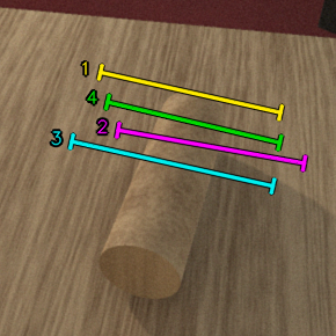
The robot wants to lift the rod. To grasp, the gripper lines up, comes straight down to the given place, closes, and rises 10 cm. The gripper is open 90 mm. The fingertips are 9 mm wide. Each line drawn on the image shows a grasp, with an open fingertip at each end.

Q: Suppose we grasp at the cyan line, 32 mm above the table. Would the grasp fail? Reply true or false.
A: true
